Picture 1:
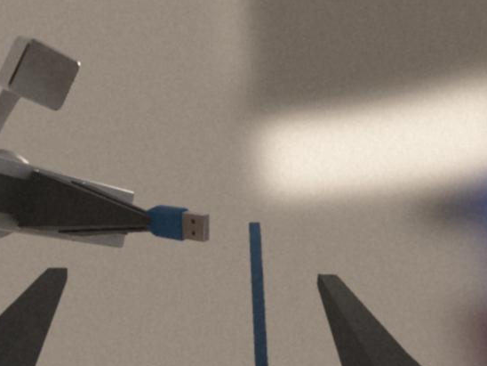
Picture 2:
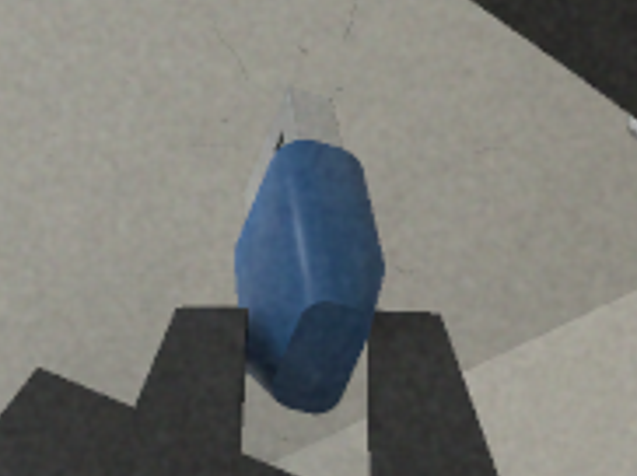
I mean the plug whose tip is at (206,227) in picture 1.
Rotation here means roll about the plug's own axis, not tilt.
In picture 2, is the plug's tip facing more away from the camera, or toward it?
Away

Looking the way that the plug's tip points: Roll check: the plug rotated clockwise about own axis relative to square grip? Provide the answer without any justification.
Yes
